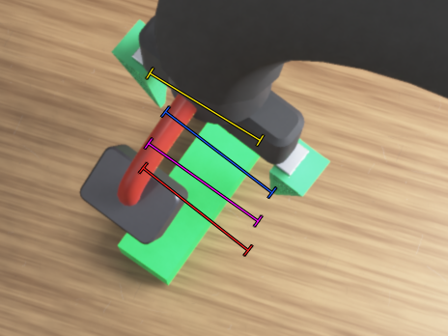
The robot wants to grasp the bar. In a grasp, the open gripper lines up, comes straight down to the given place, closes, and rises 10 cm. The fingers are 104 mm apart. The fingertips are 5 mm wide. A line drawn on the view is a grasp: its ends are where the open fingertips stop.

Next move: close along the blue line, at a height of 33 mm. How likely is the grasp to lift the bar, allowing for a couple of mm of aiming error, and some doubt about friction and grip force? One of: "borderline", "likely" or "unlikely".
unlikely
